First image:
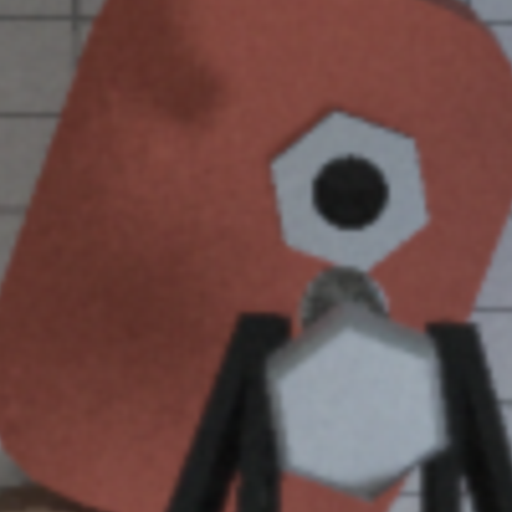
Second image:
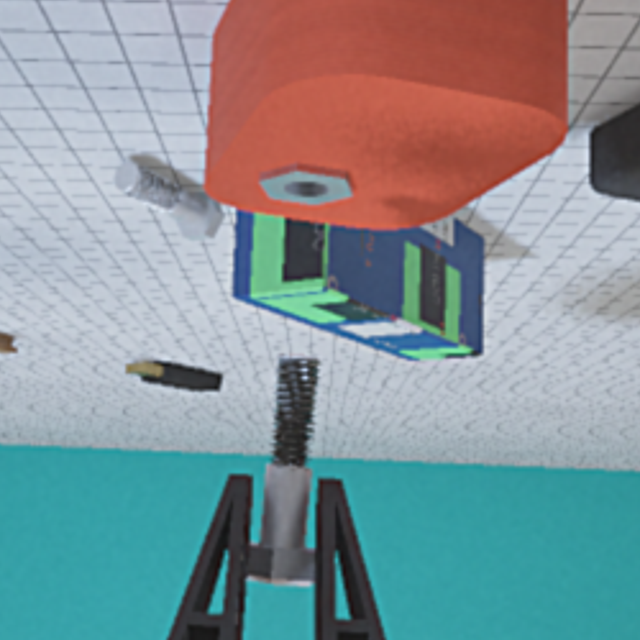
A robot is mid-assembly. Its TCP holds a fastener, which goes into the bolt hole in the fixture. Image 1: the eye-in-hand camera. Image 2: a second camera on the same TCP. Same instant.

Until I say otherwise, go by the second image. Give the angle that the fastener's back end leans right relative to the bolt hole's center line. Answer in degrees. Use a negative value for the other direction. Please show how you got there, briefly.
Tip at [299, 357]
20 mm back along its center line: [285, 515]
If it were straight, that would be at [292, 515]
The difference has a component of 7.5 px left
At about 7.99 px/mm, that's 7.5 / 7.99 = 0.9 mm
Its back end leans asin(0.9 / 20) = 3° that way, so its tip points right
Answer: -3

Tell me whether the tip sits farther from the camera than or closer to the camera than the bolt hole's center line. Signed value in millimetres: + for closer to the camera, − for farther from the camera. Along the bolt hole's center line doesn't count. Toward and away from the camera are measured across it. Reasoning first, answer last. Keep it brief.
Tip at [299, 357], bolt hole at [306, 189]
Gap along the axis ≈ 23.6 mm
Pushed straight in, it lands at [307, 179]
Its miss has a component of 9.4 px closer to the camera
Scale that way ≈ 2.58 px/mm
Offset = 9.4 / 2.58 = 3.6 mm
Answer: 3.6

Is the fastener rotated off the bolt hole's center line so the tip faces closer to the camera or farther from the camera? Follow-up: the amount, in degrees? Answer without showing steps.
closer, 2°
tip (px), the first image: [342, 306]
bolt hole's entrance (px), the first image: [349, 193]
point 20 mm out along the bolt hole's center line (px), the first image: [345, 244]
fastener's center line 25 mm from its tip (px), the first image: [356, 397]
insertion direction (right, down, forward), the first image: [0.00, -0.15, 0.99]
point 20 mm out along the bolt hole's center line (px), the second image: [300, 335]
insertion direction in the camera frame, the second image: [0.04, -0.99, 0.14]
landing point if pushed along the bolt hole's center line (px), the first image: [348, 237]

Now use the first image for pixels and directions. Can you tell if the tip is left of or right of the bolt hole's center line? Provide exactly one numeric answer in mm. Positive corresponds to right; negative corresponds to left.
-0.1
